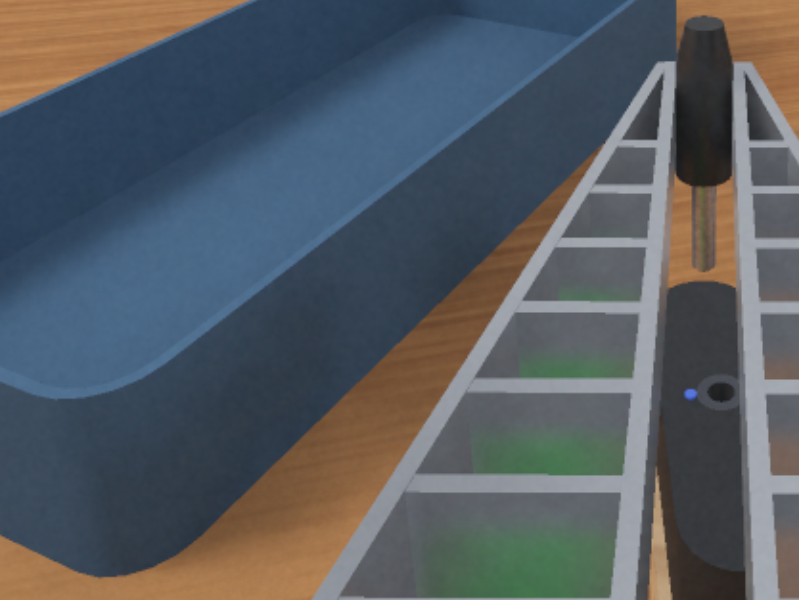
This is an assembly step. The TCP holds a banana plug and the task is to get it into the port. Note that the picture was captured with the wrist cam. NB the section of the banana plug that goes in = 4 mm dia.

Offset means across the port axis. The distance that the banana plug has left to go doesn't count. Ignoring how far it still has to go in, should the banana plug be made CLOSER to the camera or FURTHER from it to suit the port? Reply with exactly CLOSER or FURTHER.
CLOSER

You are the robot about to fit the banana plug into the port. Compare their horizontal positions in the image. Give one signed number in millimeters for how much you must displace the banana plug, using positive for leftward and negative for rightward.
-3.1 mm
